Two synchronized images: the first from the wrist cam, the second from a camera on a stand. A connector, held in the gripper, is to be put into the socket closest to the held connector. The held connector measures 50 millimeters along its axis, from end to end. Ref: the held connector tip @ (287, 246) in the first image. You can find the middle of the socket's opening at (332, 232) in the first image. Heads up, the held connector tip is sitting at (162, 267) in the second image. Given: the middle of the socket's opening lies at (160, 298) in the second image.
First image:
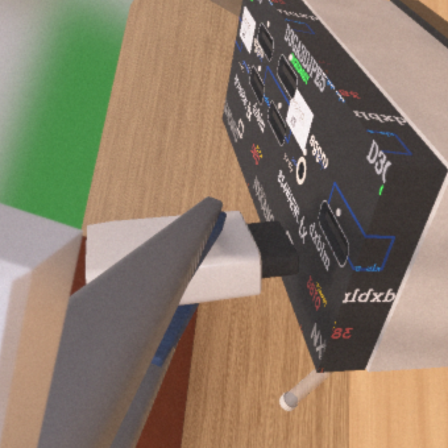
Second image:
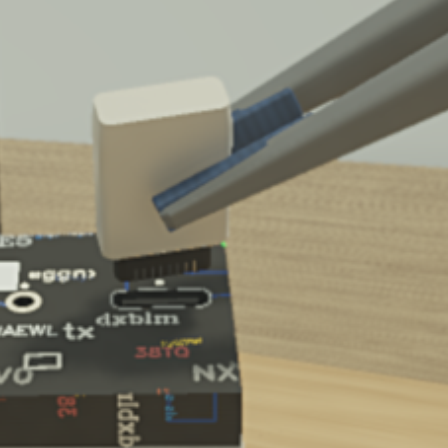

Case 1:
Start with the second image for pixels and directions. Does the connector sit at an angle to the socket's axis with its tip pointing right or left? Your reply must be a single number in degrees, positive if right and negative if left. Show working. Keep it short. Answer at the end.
Tip at (162, 267)
30 mm back along its center line: (161, 170)
If it were straight, that would be at (160, 158)
The difference has a component of 0.8 px right
At about 4.46 px/mm, that's 0.8 / 4.46 = 0.2 mm
Its tail end leans asin(0.2 / 30) = 0° that way
=> 0

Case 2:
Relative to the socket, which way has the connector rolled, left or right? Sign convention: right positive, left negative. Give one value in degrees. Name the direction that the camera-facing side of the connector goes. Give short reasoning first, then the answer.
Across its tip, its midline runs from (114, 275) to (210, 260)
Matched to the socket, that would run from (113, 269) to (211, 266)
So it's rolled about 10° right
=> +10

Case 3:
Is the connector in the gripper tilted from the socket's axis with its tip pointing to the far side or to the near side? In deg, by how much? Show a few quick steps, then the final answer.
Tip at (162, 267)
30 mm back along its center line: (161, 170)
If it were straight, that would be at (160, 158)
The difference has a component of 10.7 px to the near side
At about 2.16 px/mm, that's 10.7 / 2.16 = 5.0 mm
Its tail end leans asin(5.0 / 30) = 10° that way, so its tip points to the far side
=> 10 degrees to the far side

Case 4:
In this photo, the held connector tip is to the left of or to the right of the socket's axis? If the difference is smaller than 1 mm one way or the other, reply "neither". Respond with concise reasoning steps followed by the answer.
Tip at (162, 267), socket at (160, 298)
Gap along the axis ≈ 12.2 mm
Pushed straight in, it lands at (162, 309)
Its miss has a component of 2.3 px right
Scale that way ≈ 4.15 px/mm
Offset = 2.3 / 4.15 = 0.6 mm
=> neither

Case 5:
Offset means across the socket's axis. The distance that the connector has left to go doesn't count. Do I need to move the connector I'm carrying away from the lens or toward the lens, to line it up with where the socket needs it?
I need to move it away from the lens.

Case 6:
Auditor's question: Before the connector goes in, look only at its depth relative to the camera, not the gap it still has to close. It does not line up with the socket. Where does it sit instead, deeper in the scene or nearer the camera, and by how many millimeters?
Nearer the camera, 4.9 mm
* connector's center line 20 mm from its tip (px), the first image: (213, 254)
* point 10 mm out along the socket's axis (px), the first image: (299, 230)
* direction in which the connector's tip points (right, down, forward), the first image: [0.94, -0.11, 0.33]
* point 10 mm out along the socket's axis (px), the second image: (159, 264)
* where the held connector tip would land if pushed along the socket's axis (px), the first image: (328, 247)
